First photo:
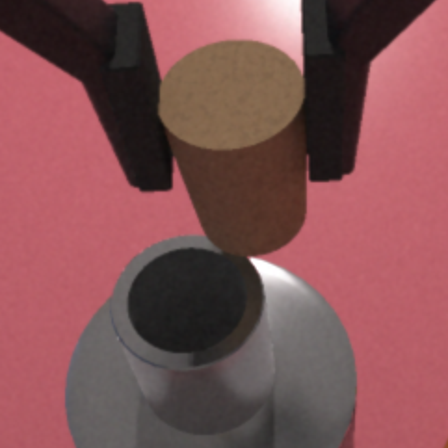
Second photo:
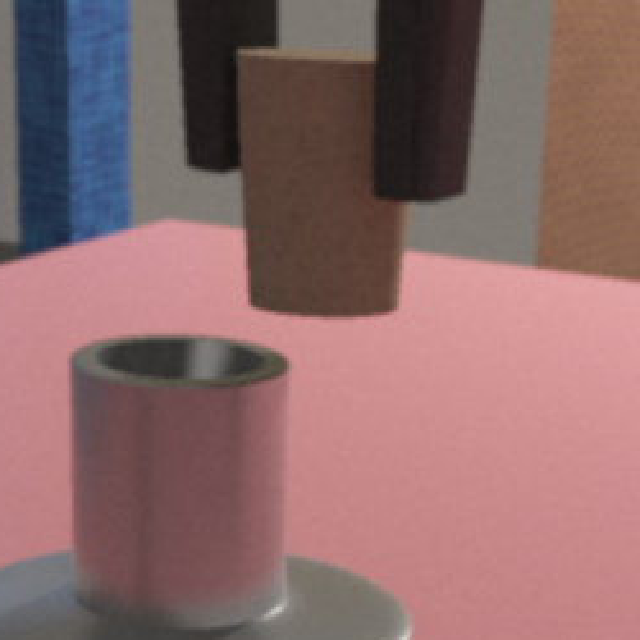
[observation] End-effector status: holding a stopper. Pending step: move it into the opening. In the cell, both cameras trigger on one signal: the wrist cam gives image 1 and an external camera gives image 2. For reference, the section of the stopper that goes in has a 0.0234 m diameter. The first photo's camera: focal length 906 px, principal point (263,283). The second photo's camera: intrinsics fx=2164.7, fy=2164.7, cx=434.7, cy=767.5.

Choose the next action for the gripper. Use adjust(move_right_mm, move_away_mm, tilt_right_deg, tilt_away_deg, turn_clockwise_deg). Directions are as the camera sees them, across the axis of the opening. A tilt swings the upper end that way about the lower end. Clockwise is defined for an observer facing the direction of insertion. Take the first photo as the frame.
adjust(-16.3, -12.1, 2, -2, 0)
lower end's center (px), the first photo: (253,211)
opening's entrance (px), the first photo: (186,298)
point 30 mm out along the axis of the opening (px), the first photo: (162,212)
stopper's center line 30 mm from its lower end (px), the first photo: (233,107)
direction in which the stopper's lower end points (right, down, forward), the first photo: [0.10, 0.53, 0.84]
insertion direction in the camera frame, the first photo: [0.07, 0.50, 0.86]
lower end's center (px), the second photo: (323,305)
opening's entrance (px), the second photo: (180,358)
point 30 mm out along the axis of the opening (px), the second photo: (181,137)
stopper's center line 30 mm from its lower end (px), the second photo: (328,83)
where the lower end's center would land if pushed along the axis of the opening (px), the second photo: (322,357)
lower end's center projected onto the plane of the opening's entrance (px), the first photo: (255,232)
